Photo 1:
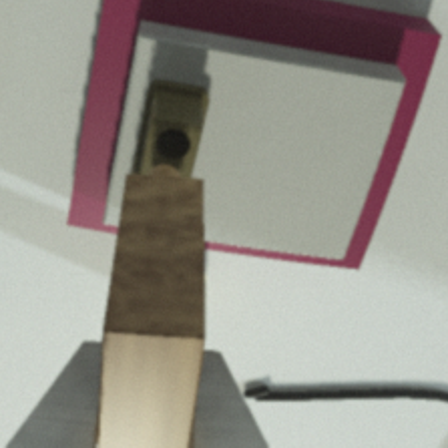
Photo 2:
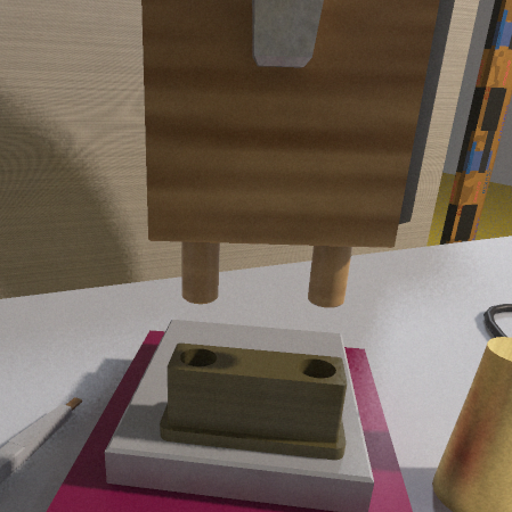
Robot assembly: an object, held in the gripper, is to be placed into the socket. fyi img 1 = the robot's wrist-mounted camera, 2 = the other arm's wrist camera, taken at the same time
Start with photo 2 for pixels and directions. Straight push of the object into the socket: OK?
No. Twist the object 7.0 deg clockwise, as seen from its tail end. Then push it straight in.
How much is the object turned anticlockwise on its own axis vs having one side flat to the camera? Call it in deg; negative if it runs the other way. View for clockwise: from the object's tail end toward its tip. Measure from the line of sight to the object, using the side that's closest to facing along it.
6.1
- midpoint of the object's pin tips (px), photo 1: (160, 227)
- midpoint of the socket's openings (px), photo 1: (162, 190)
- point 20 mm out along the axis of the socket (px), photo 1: (159, 233)
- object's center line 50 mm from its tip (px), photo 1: (149, 368)
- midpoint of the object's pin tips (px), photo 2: (262, 299)
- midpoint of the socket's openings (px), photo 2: (256, 362)
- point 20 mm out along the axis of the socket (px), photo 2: (262, 287)
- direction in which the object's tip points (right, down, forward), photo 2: [-0.03, 0.91, 0.42]
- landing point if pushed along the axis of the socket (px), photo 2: (257, 362)
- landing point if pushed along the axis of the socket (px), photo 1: (162, 191)
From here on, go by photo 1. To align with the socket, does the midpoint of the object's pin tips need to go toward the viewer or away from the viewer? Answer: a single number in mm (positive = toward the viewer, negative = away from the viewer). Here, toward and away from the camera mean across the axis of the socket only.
0
